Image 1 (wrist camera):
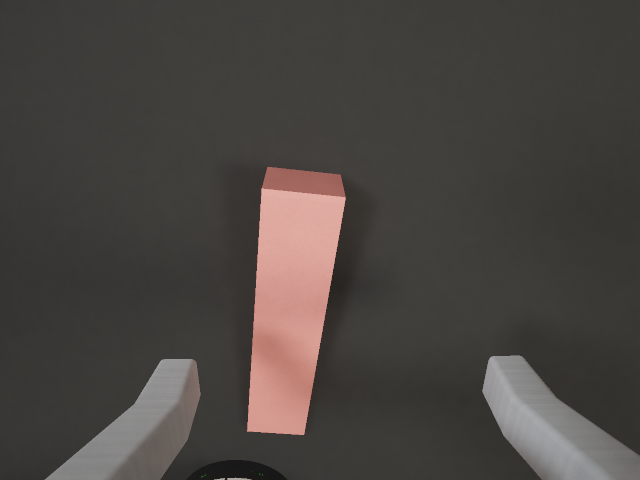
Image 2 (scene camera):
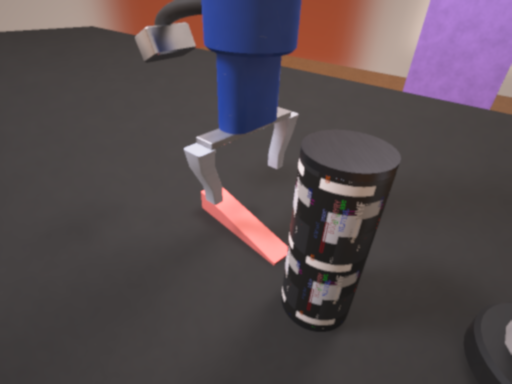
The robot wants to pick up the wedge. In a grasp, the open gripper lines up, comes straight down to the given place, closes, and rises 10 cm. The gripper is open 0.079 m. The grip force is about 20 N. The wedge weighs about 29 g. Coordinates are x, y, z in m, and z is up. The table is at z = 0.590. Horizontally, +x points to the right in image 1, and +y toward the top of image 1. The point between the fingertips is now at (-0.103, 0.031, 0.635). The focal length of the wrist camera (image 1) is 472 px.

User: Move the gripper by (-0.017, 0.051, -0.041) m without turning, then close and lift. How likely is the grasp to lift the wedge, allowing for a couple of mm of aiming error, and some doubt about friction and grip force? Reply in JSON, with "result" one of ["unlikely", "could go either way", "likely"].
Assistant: {"result": "could go either way"}

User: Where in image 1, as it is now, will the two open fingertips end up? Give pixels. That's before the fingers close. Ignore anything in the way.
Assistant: (151, 158) and (410, 158)
